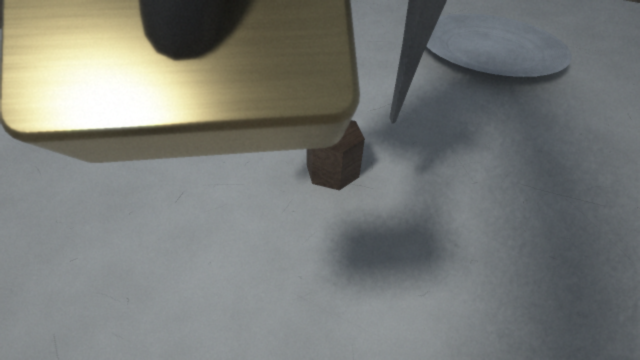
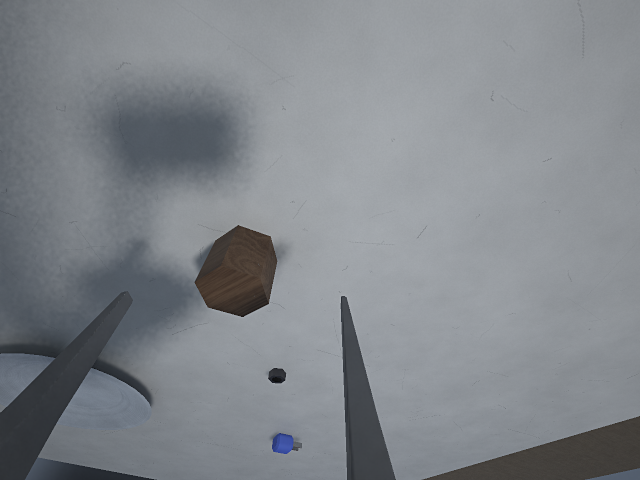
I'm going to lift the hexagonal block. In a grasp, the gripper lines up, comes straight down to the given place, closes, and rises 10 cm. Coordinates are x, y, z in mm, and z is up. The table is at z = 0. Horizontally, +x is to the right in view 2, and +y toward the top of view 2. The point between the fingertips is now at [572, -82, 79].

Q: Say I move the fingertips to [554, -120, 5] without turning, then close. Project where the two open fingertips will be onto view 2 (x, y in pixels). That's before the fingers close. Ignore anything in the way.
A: [182, 253] and [310, 255]

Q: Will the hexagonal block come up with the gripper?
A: Yes
